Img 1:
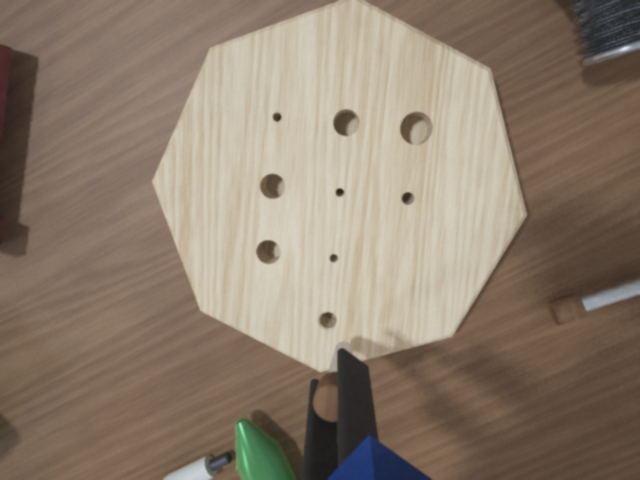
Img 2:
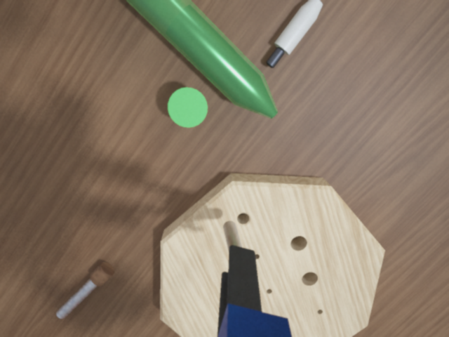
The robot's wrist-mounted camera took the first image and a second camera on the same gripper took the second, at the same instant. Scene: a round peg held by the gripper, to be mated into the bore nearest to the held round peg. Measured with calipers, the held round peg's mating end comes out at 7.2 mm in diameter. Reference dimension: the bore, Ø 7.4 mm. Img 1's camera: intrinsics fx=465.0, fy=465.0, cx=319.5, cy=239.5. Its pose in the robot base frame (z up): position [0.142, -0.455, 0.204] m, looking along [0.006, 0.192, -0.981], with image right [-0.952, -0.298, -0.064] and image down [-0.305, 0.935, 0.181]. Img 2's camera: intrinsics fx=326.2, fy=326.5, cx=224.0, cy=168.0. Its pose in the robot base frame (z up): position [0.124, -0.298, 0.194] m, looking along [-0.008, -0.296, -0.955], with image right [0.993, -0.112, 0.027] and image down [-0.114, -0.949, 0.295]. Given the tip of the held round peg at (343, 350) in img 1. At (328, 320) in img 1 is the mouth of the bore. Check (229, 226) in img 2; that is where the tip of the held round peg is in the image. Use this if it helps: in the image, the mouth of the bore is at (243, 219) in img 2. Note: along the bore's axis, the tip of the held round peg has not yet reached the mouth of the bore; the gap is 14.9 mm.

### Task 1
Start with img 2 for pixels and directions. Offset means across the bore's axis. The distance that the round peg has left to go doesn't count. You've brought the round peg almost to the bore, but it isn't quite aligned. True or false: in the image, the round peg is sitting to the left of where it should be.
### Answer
True

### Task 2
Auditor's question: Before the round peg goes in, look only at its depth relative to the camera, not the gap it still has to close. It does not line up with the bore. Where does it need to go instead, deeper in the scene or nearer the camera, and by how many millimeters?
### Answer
Deeper in the scene, 4.2 mm

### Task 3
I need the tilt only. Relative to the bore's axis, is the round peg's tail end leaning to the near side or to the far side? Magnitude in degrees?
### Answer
far side, 5°

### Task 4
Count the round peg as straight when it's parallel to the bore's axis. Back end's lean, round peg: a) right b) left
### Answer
a

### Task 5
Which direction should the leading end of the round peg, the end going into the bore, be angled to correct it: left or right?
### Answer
right

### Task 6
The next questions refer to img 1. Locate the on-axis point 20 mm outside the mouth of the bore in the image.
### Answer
(325, 339)

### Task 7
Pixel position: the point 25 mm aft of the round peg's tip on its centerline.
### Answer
(338, 372)

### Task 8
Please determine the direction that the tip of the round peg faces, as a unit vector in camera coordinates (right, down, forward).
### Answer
[0.12, -0.07, 0.99]

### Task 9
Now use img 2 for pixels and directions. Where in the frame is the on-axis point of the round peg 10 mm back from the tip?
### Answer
(232, 236)

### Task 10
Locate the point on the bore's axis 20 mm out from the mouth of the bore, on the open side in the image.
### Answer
(246, 235)

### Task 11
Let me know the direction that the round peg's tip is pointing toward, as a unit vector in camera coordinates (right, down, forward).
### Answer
[-0.12, -0.37, 0.92]

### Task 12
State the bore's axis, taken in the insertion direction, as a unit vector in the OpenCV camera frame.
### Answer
[-0.03, -0.29, 0.96]

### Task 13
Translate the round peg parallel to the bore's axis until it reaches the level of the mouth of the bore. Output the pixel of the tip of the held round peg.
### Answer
(228, 214)

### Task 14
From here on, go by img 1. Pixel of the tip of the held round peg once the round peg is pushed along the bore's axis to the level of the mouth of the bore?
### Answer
(344, 335)
